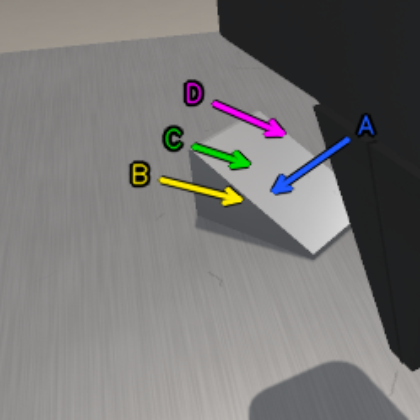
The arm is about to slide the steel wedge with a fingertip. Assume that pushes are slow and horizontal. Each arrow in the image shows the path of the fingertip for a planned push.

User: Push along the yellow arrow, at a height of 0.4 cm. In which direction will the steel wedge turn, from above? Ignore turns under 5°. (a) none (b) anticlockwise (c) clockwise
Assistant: b
